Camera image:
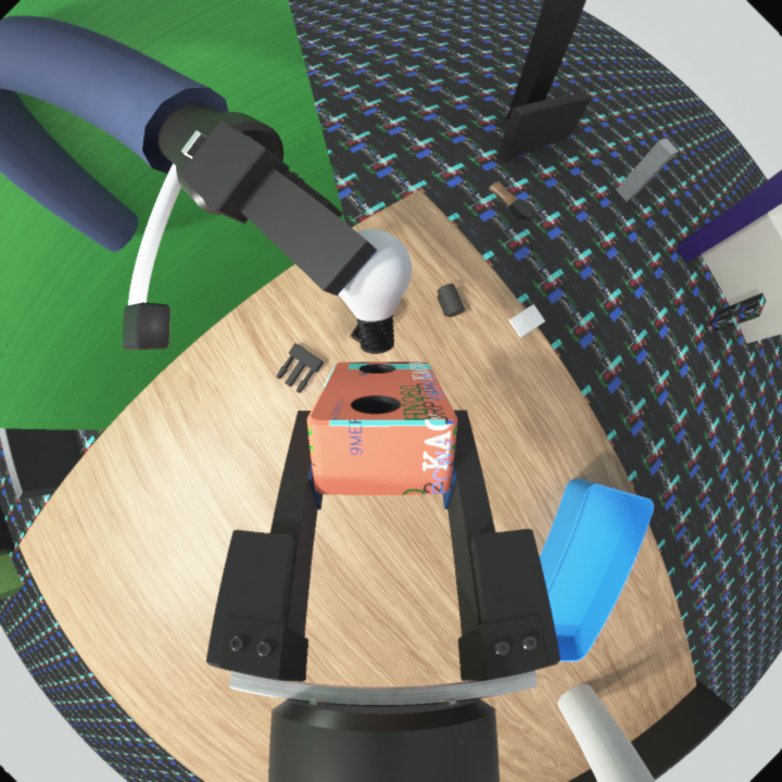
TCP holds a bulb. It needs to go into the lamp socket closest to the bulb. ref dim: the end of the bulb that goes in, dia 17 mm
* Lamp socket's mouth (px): [377, 368]
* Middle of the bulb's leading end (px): [377, 346]
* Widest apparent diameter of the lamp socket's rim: 37 px
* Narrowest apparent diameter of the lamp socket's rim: 10 px
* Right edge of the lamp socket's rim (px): [395, 368]
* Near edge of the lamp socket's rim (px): [377, 373]
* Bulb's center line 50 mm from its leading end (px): [368, 242]
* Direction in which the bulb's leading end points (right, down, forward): [0.07, 0.80, 0.59]
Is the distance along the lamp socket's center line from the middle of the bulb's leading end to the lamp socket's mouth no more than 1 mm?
No
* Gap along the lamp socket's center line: 12.5 mm
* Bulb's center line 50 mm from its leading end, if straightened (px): [377, 240]
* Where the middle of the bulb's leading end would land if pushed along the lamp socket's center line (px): [377, 371]
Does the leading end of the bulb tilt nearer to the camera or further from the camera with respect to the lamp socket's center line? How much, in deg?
Further, 17 deg
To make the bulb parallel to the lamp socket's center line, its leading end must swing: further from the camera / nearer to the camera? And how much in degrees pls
Nearer, 17 deg
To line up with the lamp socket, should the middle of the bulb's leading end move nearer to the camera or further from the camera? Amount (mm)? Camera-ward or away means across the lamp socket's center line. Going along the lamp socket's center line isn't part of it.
Further, 4.6 mm
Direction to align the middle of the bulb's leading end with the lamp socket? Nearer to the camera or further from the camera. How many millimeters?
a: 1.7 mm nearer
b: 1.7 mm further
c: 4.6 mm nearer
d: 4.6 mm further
d
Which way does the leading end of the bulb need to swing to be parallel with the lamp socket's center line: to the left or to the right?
Left
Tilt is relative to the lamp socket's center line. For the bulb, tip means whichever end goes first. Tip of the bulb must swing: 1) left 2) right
1
